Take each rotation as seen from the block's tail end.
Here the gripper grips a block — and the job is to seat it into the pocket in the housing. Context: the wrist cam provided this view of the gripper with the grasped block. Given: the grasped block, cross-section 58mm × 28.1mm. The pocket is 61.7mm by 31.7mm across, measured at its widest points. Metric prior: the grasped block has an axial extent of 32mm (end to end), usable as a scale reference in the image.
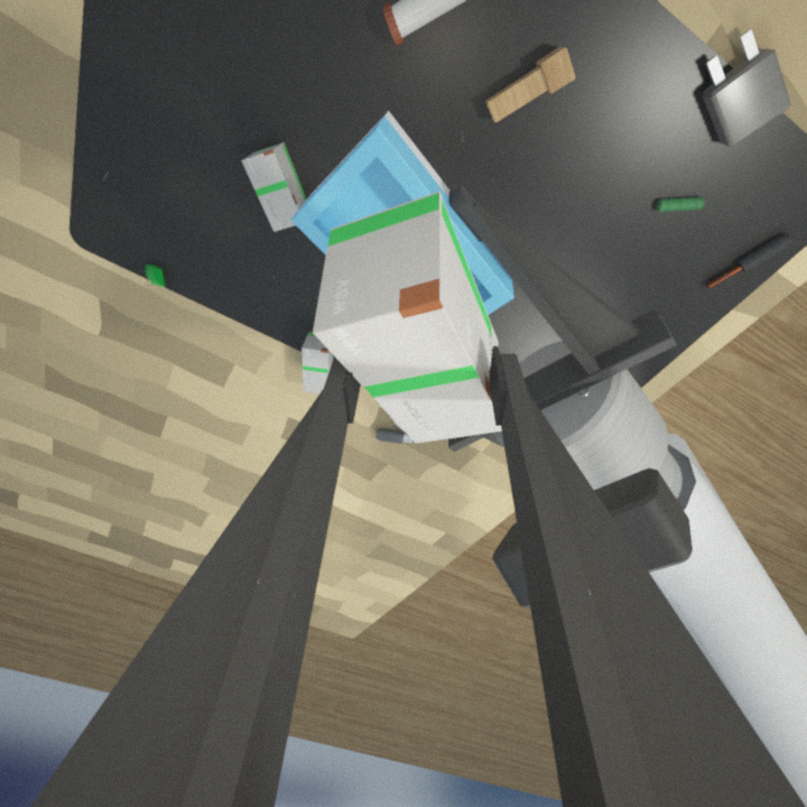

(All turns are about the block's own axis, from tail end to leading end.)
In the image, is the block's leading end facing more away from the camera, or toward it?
Away
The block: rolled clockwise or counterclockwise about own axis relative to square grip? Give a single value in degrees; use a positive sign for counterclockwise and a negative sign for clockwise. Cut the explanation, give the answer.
21
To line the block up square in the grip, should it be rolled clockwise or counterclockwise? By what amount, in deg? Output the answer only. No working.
21° clockwise
